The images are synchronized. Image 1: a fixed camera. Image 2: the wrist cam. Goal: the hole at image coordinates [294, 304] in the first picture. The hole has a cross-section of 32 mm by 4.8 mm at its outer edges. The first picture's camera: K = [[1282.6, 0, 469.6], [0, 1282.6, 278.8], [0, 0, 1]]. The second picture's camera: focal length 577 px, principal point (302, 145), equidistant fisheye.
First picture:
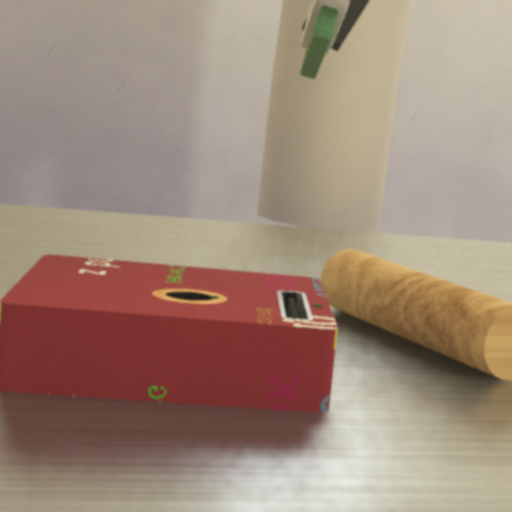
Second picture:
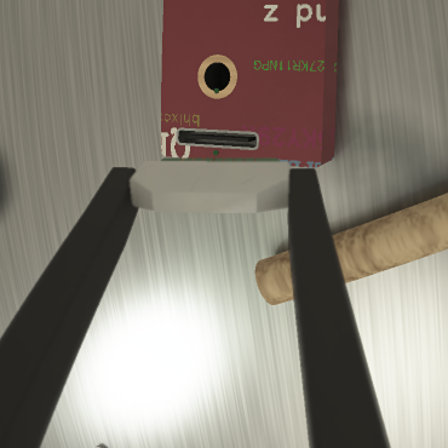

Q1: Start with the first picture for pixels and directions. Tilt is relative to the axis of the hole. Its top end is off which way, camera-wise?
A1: Away from the camera.

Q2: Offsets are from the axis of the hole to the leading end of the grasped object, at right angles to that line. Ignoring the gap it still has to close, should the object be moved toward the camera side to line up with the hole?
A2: Yes

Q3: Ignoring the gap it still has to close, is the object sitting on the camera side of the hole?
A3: No

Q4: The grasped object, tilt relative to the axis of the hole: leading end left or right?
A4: Left

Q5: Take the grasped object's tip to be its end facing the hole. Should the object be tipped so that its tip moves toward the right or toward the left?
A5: Its tip should move toward the right.

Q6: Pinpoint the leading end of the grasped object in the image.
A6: (314, 58)

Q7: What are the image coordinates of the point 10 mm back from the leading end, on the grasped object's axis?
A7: (324, 19)

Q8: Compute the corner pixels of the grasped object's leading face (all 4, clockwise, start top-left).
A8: (313, 35), (331, 40), (315, 79), (299, 75)

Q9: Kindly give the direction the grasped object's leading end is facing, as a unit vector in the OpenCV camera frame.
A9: [-0.23, 0.96, -0.19]

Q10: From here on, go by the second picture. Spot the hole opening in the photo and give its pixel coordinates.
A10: (216, 138)

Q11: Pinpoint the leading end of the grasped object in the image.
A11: (219, 165)

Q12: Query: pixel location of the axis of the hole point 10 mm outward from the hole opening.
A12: (203, 141)

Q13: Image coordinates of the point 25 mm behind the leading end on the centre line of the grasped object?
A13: (204, 200)

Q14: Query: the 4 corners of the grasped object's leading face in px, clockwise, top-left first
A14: (161, 157), (279, 158), (279, 172), (162, 172)

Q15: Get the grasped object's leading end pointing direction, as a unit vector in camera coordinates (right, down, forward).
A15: [0.00, -0.28, 0.96]

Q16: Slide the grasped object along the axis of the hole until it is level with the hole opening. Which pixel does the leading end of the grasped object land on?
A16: (287, 145)

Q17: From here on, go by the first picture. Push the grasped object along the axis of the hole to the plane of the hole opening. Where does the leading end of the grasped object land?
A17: (292, 283)

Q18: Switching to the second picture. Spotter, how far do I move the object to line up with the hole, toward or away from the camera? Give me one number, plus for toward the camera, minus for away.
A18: -27 mm

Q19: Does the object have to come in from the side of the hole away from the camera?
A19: No

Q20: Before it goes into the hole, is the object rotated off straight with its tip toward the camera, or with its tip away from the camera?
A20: It's rotated with its tip away from the camera.

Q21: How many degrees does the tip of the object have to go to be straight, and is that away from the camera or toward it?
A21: 14.7°, toward the camera
